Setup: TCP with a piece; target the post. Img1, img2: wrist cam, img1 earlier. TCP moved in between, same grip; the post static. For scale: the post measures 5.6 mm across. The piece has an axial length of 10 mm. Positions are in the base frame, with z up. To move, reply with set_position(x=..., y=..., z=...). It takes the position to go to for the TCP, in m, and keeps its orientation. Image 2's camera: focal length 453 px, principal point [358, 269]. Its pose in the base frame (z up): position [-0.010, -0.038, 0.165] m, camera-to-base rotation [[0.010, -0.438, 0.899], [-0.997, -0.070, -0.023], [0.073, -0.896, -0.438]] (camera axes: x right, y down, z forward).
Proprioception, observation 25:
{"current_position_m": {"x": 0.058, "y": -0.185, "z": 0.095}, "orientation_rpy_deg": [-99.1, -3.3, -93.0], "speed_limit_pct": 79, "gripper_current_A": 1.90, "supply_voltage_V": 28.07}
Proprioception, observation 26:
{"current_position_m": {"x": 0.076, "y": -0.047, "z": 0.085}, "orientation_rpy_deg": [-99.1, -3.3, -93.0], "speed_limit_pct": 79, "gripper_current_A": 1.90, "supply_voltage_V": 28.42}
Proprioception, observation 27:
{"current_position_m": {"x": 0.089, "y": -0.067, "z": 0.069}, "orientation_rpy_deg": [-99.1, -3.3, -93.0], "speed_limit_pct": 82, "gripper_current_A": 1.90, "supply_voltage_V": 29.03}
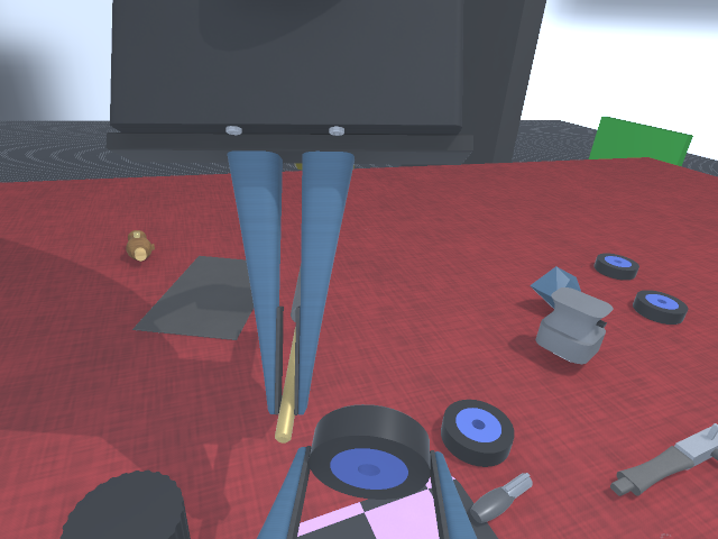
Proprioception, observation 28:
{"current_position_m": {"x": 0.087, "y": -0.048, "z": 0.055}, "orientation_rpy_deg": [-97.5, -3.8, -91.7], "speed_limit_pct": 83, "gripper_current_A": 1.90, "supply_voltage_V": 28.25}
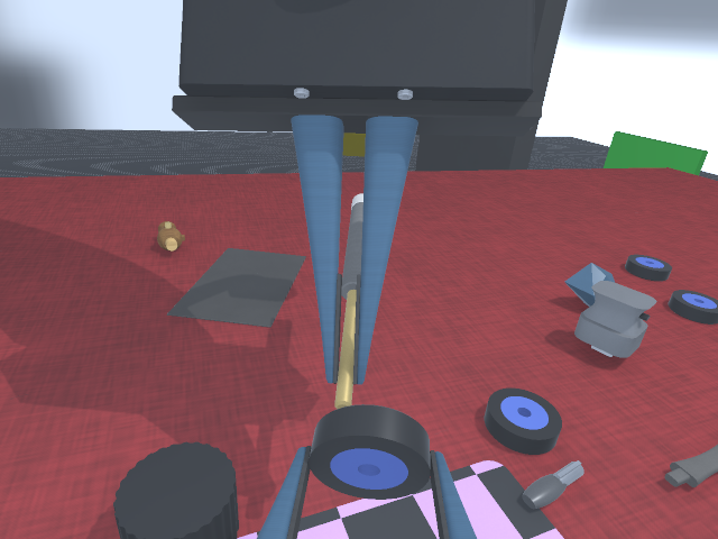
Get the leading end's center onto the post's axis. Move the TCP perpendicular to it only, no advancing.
set_position(x=0.088, y=-0.038, z=0.054)
